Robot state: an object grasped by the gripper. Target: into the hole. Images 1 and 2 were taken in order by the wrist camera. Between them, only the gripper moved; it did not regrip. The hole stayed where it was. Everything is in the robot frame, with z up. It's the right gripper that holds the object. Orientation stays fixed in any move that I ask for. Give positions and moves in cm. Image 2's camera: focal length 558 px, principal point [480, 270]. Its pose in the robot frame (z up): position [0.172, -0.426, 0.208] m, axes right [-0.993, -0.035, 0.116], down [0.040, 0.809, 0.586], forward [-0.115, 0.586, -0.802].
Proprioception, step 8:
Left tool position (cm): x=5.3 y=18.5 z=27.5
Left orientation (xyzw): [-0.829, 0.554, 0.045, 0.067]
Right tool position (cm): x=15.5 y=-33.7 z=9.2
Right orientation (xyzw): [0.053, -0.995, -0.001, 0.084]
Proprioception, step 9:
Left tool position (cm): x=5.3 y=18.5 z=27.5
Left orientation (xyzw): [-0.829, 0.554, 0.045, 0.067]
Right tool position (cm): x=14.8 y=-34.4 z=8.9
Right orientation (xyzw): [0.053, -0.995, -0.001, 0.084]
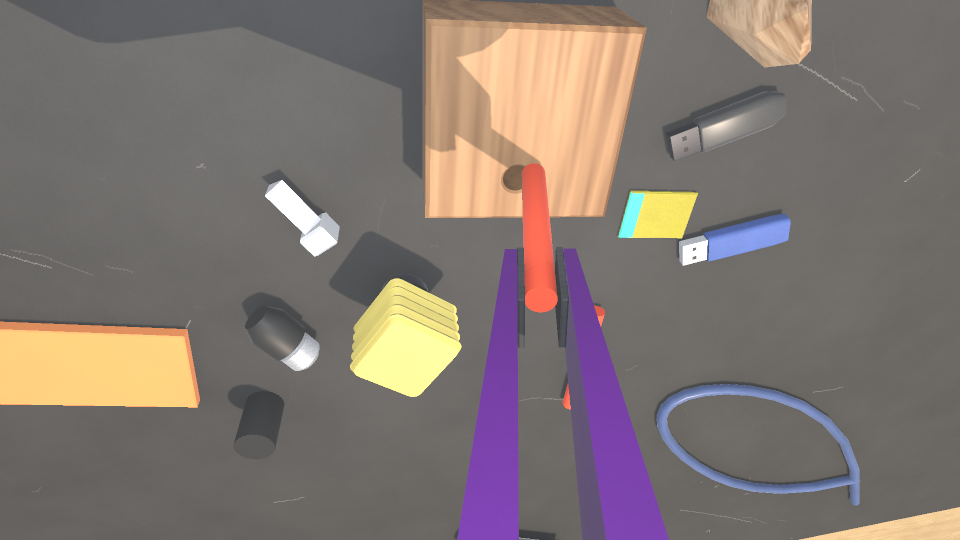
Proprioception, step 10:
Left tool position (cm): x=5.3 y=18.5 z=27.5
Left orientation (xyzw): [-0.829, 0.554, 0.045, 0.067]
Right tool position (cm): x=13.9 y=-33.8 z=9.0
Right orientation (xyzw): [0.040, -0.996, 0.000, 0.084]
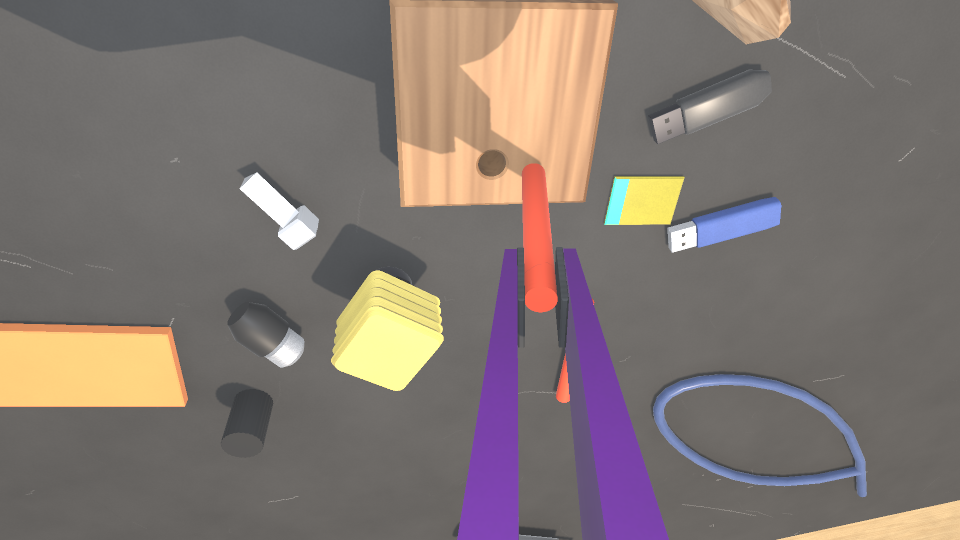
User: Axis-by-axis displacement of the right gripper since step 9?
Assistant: x=-0.9 y=0.6 z=0.1
